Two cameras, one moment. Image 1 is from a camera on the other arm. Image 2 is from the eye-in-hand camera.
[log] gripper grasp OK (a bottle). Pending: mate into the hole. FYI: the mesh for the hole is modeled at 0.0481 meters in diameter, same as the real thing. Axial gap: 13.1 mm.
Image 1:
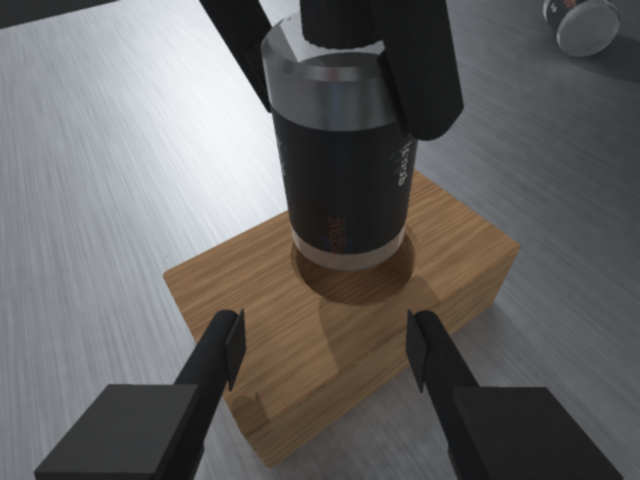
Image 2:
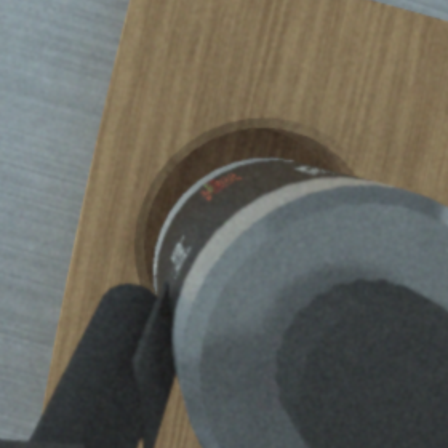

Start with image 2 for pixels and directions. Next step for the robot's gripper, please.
It's lined up and straight, so push it straight in.
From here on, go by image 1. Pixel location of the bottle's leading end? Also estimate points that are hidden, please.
[347, 229]
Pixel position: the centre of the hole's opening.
[355, 250]
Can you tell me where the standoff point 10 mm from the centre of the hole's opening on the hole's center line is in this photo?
[355, 234]
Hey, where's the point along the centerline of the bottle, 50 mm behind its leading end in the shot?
[346, 108]
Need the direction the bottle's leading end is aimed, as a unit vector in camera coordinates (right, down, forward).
[0.06, 0.66, 0.75]
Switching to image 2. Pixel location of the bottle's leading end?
[264, 268]
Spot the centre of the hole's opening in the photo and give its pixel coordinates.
[264, 247]
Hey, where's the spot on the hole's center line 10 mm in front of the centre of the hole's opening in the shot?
[272, 254]
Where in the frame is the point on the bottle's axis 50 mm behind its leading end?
[324, 327]
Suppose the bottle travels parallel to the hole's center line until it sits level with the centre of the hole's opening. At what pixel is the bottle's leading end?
[254, 258]
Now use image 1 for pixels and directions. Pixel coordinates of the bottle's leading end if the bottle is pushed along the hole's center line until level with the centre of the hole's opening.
[347, 251]
